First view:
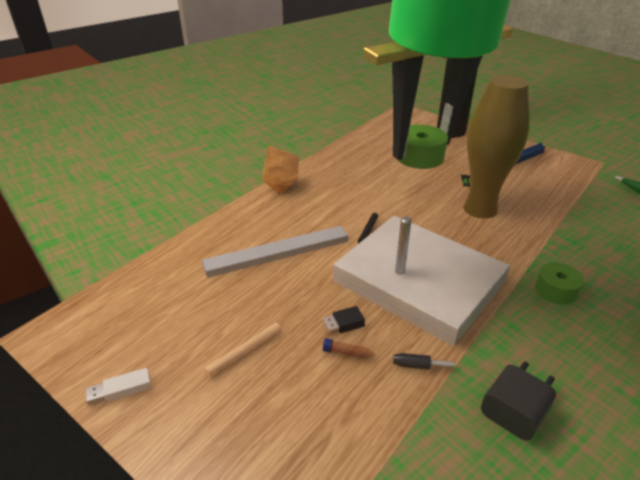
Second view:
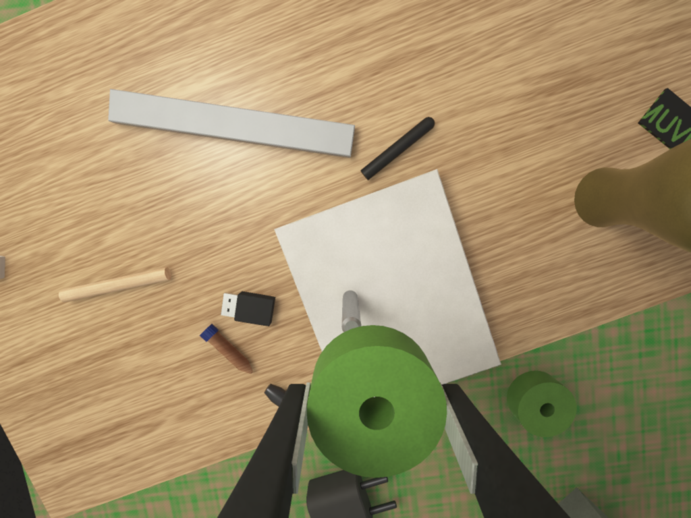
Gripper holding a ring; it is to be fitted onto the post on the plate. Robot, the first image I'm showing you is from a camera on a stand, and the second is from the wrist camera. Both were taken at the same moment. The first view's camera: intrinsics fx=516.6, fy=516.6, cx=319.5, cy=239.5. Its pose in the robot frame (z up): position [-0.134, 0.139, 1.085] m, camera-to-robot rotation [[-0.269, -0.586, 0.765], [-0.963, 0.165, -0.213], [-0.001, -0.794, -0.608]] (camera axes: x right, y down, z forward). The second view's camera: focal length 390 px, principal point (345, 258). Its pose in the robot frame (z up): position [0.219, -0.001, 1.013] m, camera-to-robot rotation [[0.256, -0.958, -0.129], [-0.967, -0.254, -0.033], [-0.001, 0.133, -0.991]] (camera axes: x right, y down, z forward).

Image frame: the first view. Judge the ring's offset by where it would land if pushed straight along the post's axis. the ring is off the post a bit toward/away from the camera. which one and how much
away, 3.5 mm
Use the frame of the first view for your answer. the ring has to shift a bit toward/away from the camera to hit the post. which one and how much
toward, 3.5 mm
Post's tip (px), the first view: (406, 218)
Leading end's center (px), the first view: (419, 157)
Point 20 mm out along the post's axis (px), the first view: (409, 196)
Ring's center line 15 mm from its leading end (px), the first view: (422, 138)
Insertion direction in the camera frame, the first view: [0.00, 0.79, 0.61]
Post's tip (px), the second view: (351, 327)
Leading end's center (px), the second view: (372, 382)
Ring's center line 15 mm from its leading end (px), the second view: (376, 408)
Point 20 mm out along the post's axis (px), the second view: (352, 343)
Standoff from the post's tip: 53.0 mm
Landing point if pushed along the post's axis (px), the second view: (364, 327)
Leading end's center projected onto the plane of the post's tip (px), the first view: (411, 216)
